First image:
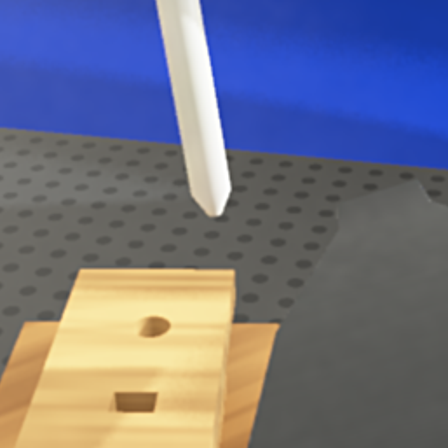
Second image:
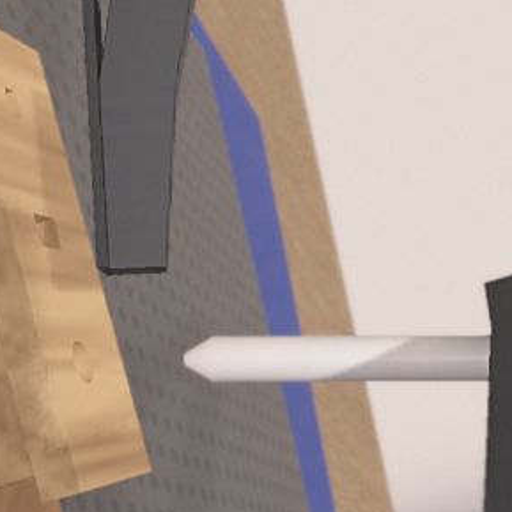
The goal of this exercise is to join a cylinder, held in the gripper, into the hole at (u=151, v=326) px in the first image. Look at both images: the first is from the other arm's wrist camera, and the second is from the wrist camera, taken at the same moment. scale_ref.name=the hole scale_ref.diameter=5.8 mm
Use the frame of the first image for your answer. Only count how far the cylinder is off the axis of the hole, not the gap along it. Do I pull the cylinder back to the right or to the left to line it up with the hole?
left
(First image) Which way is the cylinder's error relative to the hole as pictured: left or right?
Right
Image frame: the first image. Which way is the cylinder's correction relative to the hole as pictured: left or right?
Left
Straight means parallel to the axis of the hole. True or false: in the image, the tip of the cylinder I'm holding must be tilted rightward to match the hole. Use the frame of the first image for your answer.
False
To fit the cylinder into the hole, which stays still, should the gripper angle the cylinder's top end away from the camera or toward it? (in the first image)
Angle the top end 16.8 degrees toward the camera.
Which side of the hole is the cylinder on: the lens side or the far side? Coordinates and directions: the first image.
the far side
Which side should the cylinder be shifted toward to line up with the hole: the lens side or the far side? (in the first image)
the lens side
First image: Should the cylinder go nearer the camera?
Yes
